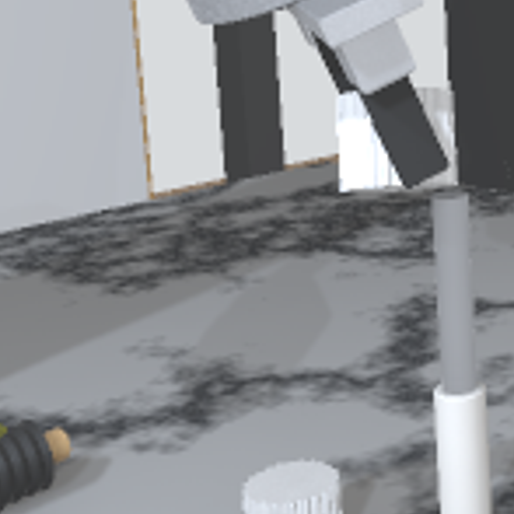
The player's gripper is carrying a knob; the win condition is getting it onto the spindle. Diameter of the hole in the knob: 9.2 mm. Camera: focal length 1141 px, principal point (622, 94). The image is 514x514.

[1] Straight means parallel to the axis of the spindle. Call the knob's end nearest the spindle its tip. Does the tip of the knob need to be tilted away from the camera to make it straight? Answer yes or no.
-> yes

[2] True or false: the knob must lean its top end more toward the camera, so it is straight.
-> True

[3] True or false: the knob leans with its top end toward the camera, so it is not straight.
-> False

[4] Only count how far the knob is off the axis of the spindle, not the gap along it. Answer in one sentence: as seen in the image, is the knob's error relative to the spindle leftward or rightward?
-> Its error is leftward.

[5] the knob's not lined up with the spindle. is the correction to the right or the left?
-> to the right

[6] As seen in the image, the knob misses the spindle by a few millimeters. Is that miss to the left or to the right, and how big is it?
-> To the left, 12 mm
